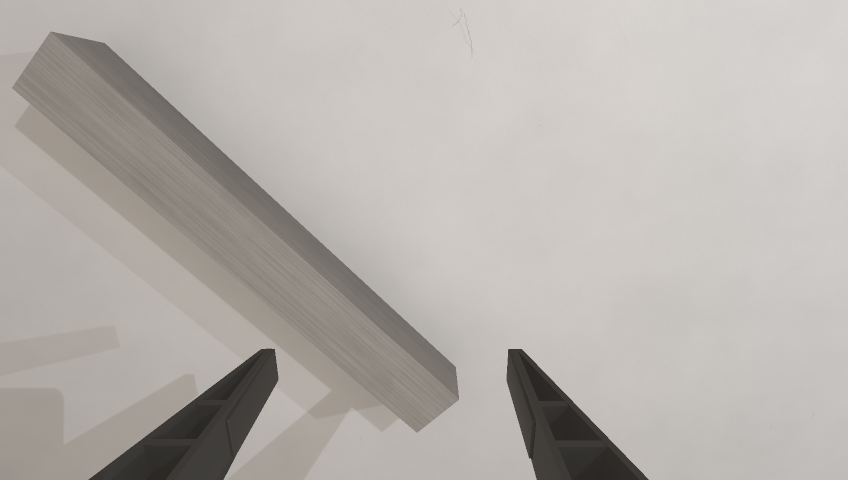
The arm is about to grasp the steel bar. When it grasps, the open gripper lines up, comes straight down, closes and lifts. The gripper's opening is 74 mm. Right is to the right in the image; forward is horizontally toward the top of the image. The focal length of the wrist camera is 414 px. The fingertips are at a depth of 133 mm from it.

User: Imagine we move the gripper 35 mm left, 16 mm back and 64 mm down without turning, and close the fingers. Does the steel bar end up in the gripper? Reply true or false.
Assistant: false

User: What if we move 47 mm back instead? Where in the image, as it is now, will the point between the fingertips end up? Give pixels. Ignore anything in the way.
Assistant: (394, 479)

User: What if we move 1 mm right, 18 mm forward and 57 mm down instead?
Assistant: (404, 253)

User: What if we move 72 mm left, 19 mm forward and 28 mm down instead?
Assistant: (204, 276)

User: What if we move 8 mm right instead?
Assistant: (417, 364)
